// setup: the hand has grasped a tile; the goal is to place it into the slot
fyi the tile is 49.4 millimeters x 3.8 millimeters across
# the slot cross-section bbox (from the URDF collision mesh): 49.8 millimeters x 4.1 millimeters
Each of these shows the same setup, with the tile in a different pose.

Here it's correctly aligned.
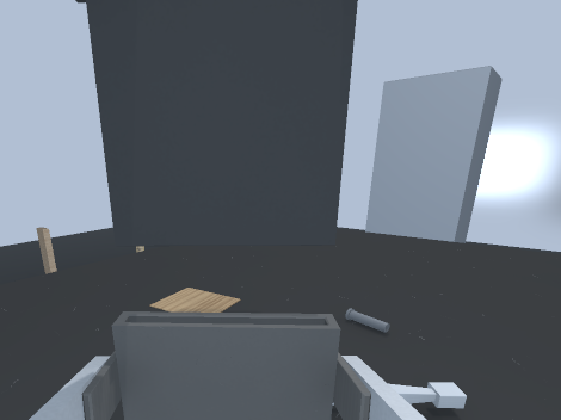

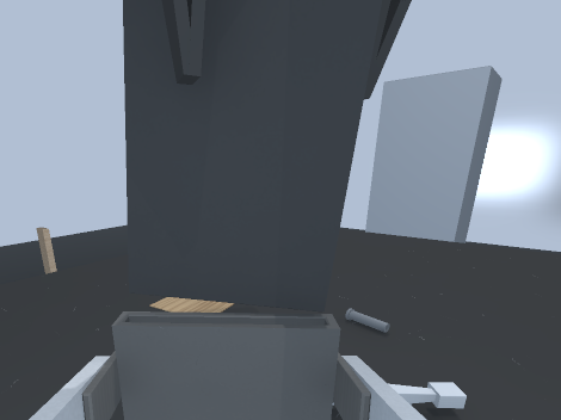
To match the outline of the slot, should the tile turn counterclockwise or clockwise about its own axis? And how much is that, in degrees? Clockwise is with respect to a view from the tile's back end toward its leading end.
Counterclockwise, 1 degree
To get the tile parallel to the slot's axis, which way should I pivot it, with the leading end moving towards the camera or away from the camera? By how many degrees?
0 degrees

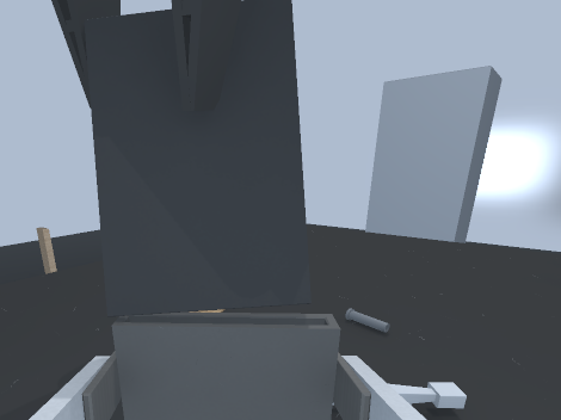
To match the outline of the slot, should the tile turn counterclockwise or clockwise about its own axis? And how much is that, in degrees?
Clockwise, 2 degrees
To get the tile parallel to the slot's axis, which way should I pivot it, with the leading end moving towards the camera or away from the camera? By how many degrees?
Away, 18 degrees

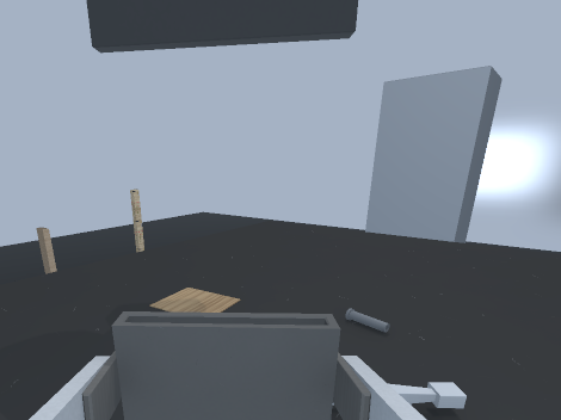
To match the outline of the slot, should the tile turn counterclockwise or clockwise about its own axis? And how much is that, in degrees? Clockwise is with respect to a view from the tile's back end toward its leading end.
0 degrees
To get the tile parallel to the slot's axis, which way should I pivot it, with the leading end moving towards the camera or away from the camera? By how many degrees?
0 degrees

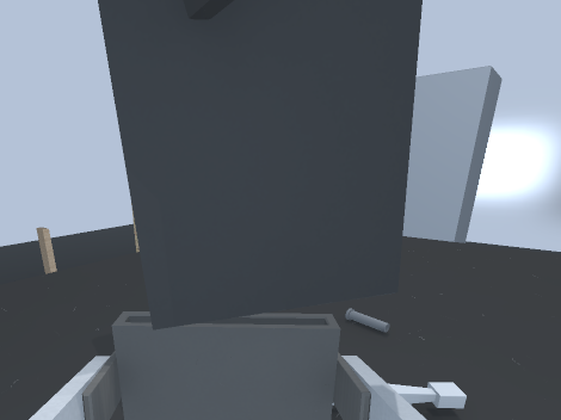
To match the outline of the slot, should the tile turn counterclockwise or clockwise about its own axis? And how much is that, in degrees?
Clockwise, 14 degrees

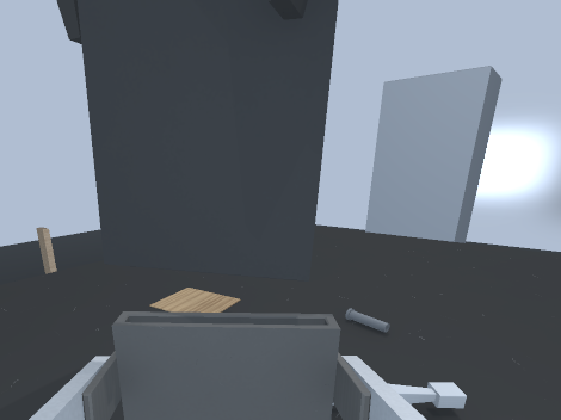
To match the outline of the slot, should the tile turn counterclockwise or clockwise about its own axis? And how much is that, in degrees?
Counterclockwise, 10 degrees
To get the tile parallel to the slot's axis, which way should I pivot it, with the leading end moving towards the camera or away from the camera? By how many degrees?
0 degrees

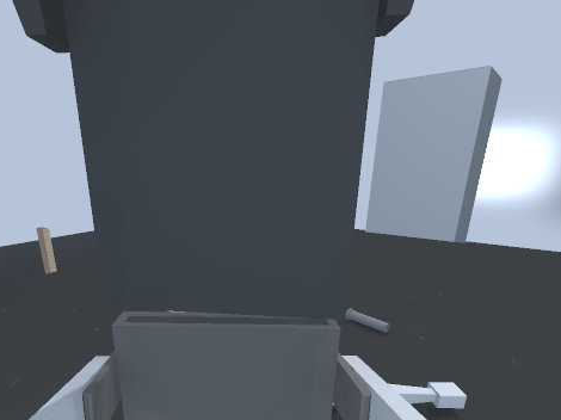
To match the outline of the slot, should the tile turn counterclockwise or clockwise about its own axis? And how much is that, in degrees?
Counterclockwise, 6 degrees
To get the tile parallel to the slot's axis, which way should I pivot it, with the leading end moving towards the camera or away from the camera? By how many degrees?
0 degrees

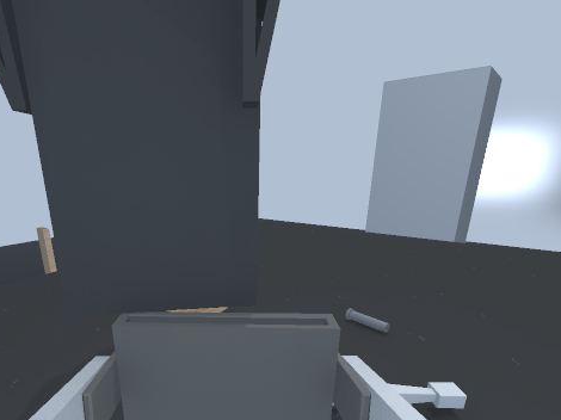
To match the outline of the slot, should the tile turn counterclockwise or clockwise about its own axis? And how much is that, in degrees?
Clockwise, 10 degrees
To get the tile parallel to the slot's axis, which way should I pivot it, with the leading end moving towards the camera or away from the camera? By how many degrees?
0 degrees
